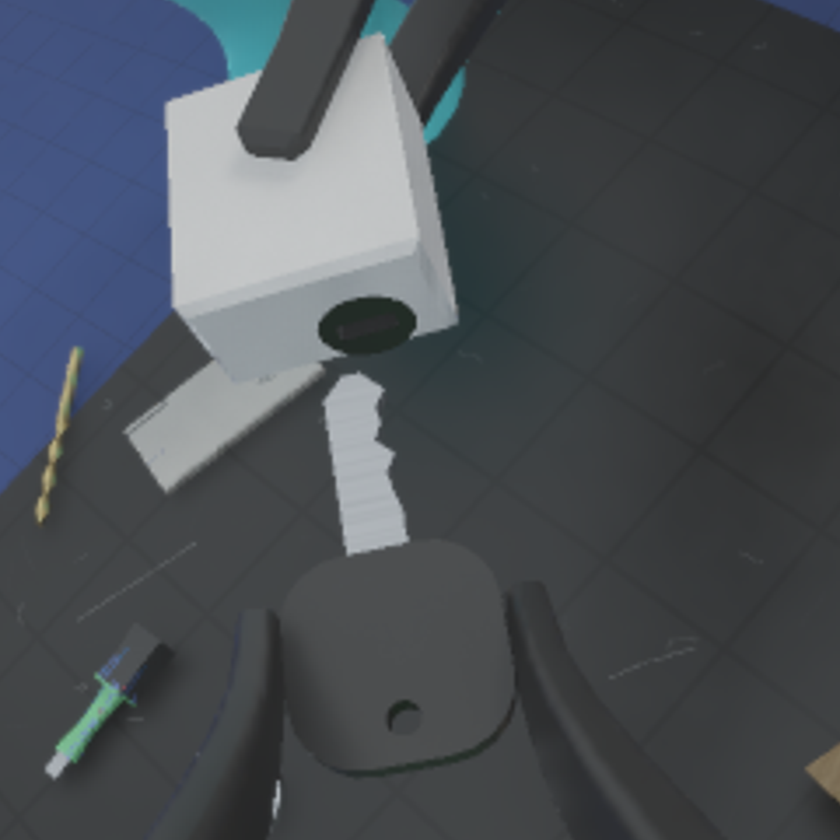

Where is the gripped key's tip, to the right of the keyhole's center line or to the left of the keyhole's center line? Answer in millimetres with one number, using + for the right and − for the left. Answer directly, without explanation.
-2.8
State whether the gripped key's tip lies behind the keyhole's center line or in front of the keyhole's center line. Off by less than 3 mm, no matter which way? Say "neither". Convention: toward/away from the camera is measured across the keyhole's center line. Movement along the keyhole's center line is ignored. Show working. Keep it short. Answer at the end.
Tip at [352, 380], keyhole at [367, 326]
Gap along the axis ≈ 14.0 mm
Pushed straight in, it lands at [341, 290]
Its miss has a component of 38.3 px toward the viewer
Scale that way ≈ 4.46 px/mm
Offset = 38.3 / 4.46 = 8.6 mm
Final answer: in front
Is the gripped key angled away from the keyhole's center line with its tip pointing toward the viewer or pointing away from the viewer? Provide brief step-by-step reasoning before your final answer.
If it were straight, the gripped key would be seen about 57° from end-on
It's seen about 59° from end-on
Its back end leans 59 - 57 = 2° away from the viewer, so its tip points toward the viewer
Final answer: toward
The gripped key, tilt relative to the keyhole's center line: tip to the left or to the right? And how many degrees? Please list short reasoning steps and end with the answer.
Tip at [352, 380]
30 mm back along its center line: [388, 603]
If it were straight, that would be at [378, 601]
The difference has a component of 10.0 px to the right
At about 8.79 px/mm, that's 10.0 / 8.79 = 1.1 mm
Its back end leans asin(1.1 / 30) = 2° that way, so its tip points to the left
Final answer: left, 2 degrees
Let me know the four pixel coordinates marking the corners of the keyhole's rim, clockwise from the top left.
[334, 327], [392, 311], [400, 325], [342, 340]
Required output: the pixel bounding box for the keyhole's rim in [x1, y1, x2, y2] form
[334, 311, 400, 340]
